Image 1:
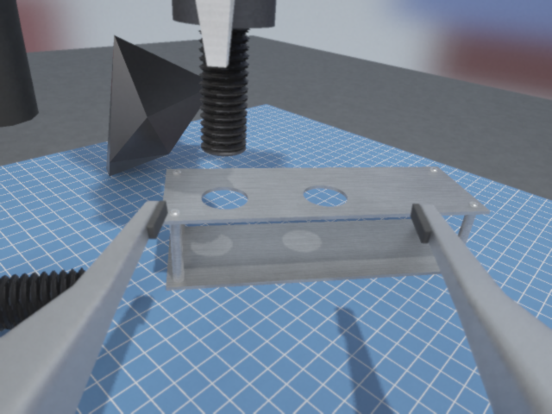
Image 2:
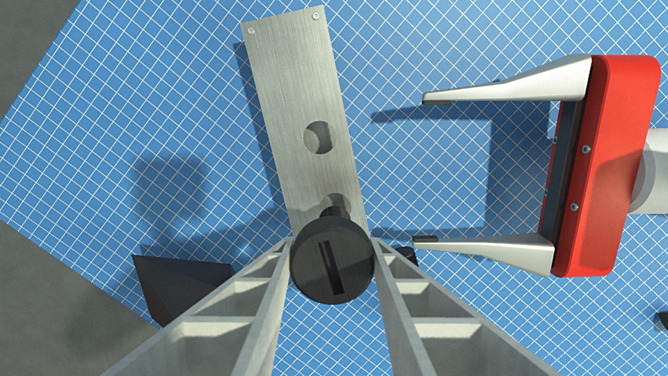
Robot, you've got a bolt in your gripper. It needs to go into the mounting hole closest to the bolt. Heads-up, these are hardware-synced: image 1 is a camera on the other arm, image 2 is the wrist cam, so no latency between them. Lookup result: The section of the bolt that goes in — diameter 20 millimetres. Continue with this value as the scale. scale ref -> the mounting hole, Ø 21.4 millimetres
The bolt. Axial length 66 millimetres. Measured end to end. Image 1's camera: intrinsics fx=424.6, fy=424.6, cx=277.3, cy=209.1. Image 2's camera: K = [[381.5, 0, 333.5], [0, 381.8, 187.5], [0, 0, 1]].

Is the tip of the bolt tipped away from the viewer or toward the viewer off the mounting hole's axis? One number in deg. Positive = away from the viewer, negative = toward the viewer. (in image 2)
-0.2

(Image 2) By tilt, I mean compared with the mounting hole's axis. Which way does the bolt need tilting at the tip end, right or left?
Left
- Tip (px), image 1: (223, 148)
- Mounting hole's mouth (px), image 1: (224, 197)
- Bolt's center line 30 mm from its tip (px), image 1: (224, 77)
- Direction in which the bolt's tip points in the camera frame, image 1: [-0.07, 0.88, 0.47]
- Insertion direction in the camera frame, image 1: [-0.07, 0.86, 0.50]
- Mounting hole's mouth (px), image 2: (335, 208)
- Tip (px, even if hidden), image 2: (334, 220)
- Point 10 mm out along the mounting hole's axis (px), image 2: (335, 212)
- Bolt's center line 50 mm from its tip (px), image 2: (332, 253)
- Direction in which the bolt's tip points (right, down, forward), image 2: [0.02, -0.23, 0.97]
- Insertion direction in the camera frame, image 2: [-0.01, -0.23, 0.97]
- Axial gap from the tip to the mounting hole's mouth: 23.6 mm
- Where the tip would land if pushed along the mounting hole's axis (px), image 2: (334, 209)
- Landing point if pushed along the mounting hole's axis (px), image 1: (223, 196)
